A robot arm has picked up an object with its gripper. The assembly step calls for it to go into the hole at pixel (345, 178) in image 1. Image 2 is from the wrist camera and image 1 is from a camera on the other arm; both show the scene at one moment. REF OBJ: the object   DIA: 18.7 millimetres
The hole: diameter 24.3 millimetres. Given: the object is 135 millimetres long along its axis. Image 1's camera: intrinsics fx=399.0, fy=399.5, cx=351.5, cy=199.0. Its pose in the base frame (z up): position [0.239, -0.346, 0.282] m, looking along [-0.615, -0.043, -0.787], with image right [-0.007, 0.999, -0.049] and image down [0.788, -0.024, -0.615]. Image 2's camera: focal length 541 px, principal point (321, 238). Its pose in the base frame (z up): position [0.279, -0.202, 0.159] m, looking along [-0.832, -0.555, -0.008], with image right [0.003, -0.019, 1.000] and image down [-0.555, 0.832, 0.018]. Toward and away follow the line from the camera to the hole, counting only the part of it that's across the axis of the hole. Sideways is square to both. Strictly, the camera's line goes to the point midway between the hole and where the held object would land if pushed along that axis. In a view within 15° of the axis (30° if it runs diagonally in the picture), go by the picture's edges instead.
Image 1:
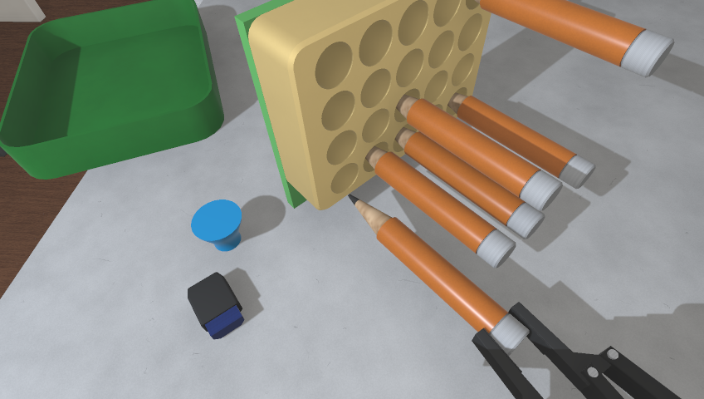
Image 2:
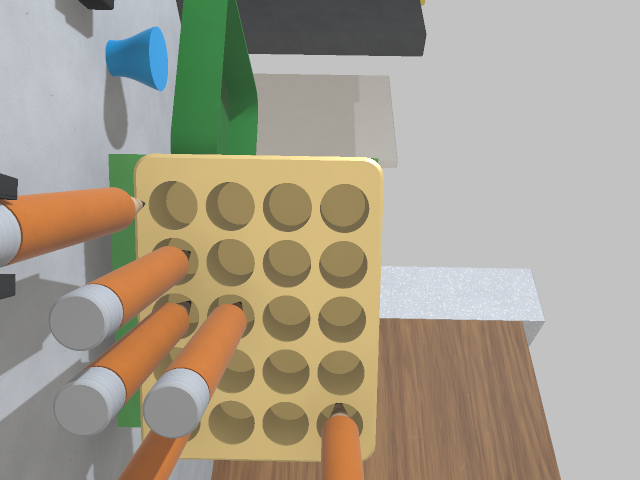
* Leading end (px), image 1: (348, 195)
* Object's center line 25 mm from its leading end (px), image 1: (373, 217)
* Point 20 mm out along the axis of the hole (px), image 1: (365, 195)
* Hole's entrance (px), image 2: (173, 205)
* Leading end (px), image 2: (143, 203)
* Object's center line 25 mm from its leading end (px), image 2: (124, 207)
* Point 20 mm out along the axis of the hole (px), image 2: (160, 208)
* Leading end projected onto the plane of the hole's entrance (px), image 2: (145, 203)
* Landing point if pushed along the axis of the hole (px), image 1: (345, 192)

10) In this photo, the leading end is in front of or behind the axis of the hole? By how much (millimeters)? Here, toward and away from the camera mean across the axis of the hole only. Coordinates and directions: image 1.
11.6 mm behind

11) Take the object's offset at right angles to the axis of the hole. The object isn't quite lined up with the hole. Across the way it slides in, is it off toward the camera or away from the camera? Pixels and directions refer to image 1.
away

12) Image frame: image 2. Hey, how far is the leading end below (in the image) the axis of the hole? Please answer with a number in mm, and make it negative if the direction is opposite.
-4.1
